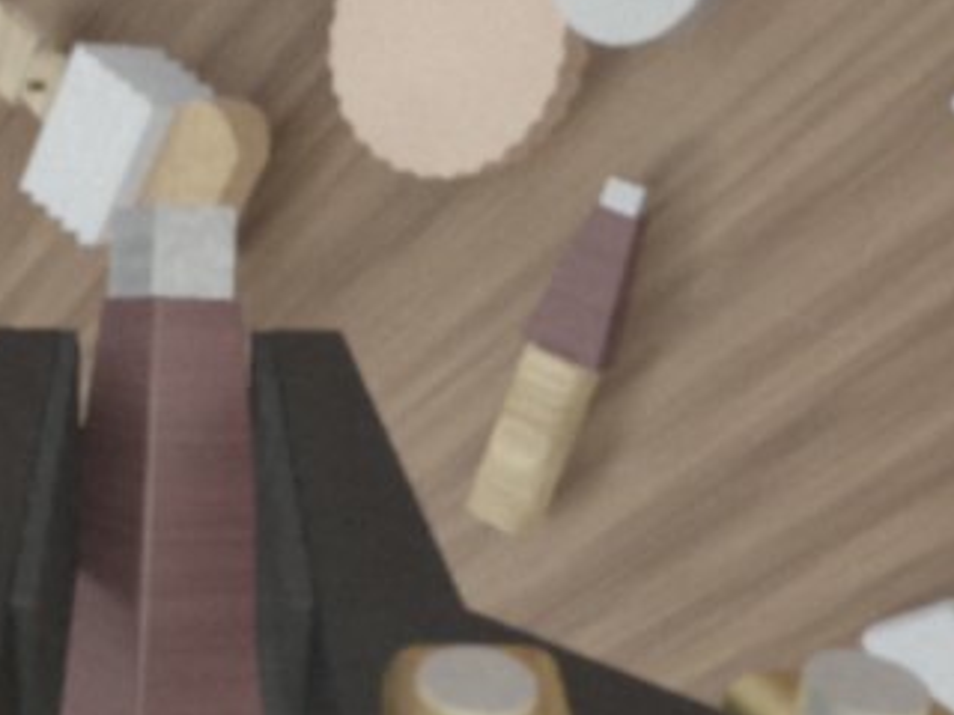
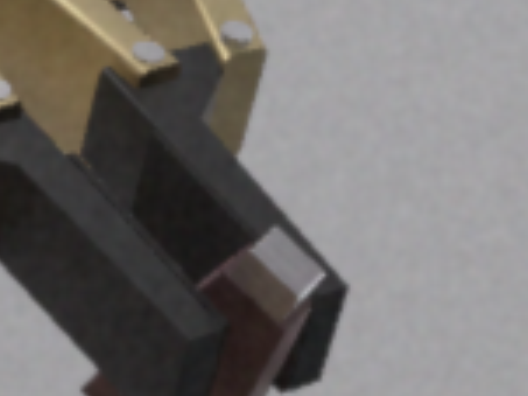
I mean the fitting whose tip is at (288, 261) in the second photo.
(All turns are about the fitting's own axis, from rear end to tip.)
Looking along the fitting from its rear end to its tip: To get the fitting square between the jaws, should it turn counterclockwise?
yes

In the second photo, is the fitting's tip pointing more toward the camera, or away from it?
toward

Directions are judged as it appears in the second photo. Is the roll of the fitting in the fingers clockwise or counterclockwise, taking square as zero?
counterclockwise
